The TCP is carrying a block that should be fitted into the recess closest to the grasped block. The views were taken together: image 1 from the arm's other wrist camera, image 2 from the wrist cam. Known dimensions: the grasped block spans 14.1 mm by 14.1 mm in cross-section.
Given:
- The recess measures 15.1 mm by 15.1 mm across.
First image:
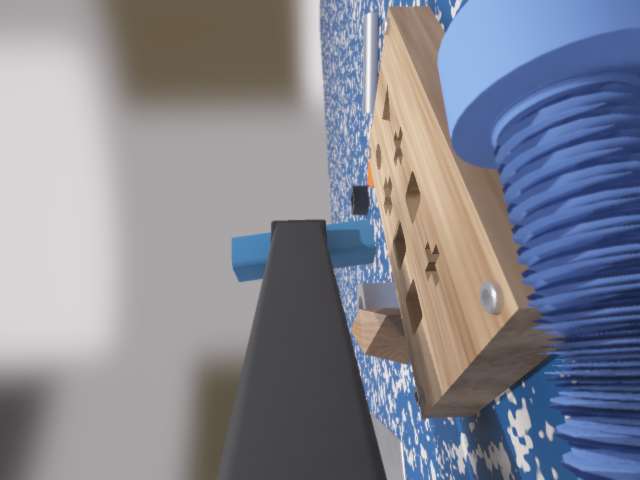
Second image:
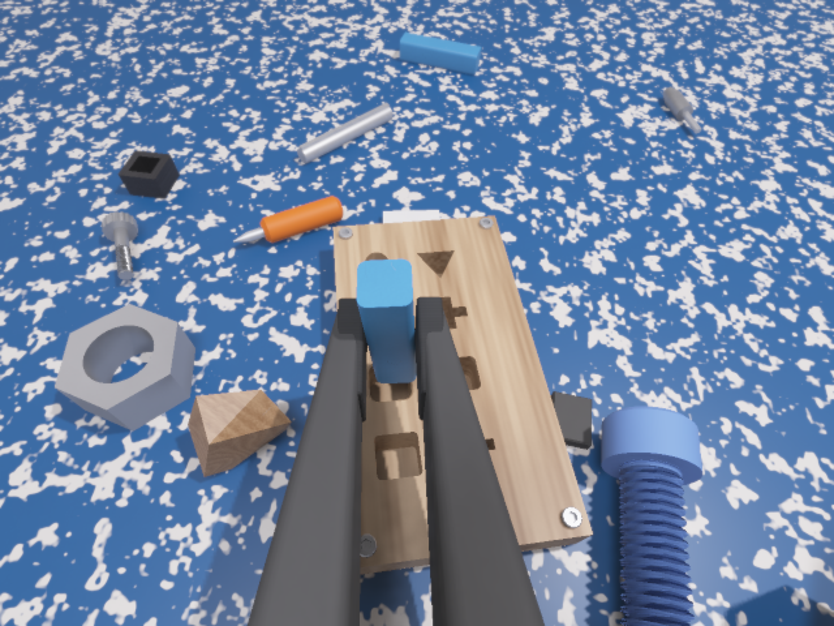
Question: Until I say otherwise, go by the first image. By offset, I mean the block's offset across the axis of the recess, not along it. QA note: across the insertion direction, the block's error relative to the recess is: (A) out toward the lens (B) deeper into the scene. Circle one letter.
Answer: A

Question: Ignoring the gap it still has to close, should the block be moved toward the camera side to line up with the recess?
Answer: No

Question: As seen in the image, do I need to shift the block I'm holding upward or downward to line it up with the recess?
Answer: downward

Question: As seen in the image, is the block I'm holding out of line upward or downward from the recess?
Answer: upward

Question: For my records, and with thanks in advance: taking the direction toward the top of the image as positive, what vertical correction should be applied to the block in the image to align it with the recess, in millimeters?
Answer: -1.9 mm

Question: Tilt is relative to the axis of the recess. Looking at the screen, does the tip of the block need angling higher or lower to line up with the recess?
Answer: Lower
